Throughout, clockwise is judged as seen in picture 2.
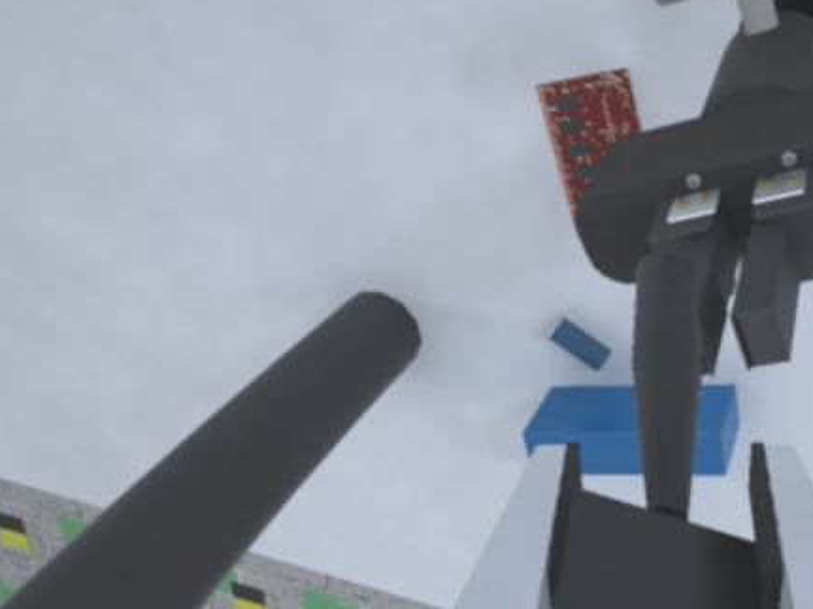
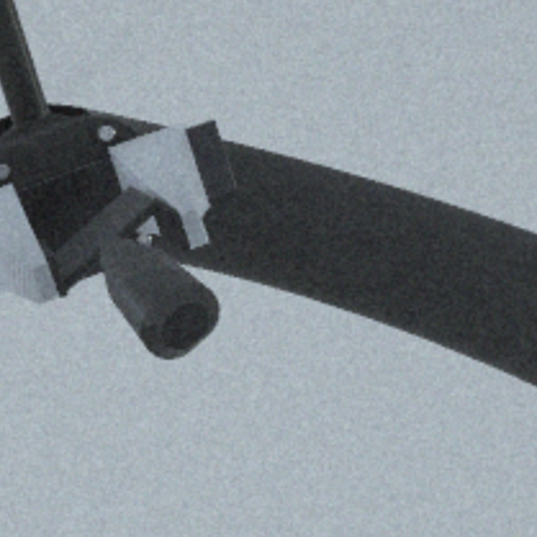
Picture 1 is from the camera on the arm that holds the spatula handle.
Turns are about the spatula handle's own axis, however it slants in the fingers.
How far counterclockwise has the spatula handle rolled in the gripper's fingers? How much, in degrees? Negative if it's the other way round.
22
